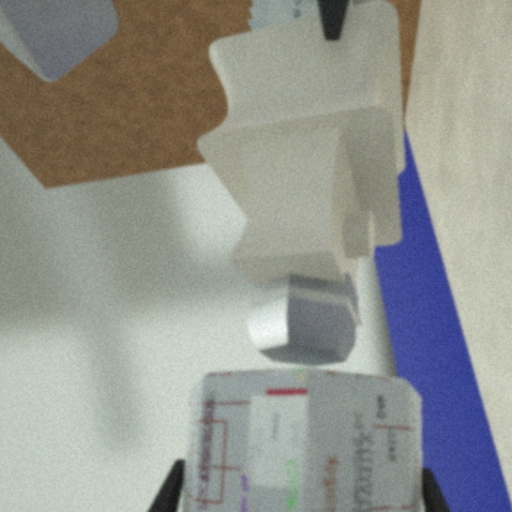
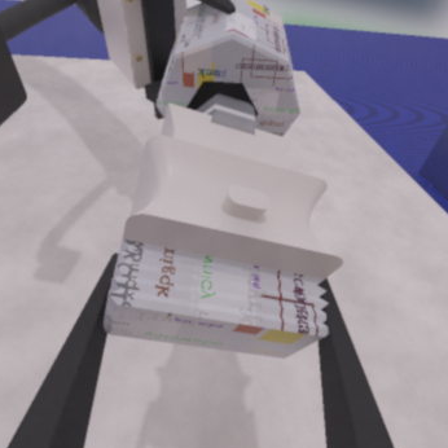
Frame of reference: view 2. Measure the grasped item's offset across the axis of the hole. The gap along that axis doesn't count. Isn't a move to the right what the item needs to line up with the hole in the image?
No
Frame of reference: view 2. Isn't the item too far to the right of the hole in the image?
Yes
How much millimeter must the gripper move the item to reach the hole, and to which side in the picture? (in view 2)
1.4 mm to the left
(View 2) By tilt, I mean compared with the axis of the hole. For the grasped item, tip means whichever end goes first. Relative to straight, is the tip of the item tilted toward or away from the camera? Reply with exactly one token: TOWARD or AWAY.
TOWARD
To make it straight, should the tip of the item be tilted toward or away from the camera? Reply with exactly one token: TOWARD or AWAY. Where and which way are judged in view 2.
AWAY
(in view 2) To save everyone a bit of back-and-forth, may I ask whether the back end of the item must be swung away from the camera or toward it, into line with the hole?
Toward
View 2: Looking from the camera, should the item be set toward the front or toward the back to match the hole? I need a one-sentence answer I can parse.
It should be set toward the back.
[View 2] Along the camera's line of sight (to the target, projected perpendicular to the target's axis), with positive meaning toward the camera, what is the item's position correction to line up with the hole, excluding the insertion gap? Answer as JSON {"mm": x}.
{"mm": -2.2}
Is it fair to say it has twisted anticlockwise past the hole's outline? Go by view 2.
No
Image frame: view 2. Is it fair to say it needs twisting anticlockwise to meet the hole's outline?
Yes
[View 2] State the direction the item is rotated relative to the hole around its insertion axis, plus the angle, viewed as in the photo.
clockwise, 16.3°
